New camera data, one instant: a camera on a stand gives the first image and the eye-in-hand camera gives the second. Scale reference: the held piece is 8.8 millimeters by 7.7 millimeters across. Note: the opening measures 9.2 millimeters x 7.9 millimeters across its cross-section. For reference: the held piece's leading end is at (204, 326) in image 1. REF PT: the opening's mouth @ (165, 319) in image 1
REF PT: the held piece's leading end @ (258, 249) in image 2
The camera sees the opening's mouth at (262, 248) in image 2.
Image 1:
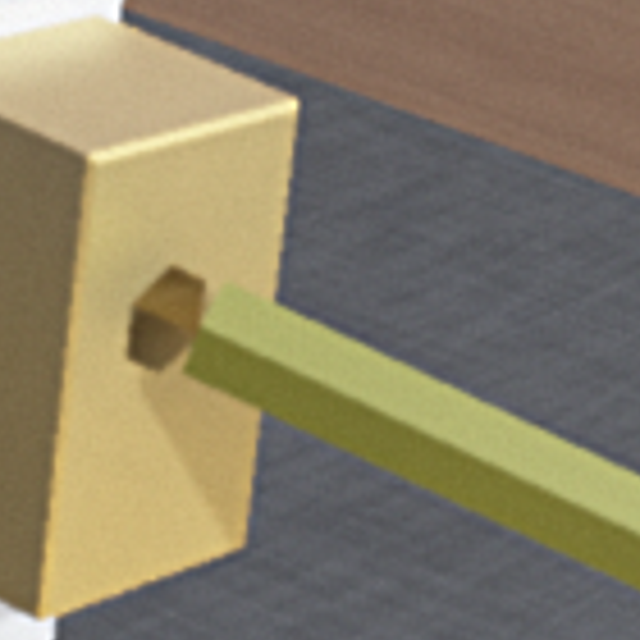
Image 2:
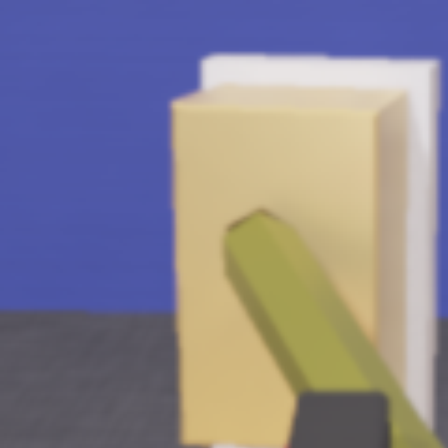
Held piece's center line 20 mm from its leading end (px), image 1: (445, 441)
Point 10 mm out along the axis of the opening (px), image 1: (262, 365)
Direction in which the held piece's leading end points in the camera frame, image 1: [-0.90, -0.43, -0.05]
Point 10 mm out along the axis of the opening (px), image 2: (239, 268)
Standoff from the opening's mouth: 4 mm
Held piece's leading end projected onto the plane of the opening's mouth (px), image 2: (266, 243)
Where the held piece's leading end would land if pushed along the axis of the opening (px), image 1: (170, 310)

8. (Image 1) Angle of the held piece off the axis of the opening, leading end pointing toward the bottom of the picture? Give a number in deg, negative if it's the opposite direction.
0

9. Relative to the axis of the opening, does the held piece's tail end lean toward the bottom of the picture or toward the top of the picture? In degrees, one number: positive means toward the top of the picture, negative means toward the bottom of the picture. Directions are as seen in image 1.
0

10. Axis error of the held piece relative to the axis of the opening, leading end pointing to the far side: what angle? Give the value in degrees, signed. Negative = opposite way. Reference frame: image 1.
-34

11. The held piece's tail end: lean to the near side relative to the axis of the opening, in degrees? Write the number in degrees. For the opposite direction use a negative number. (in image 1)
-34
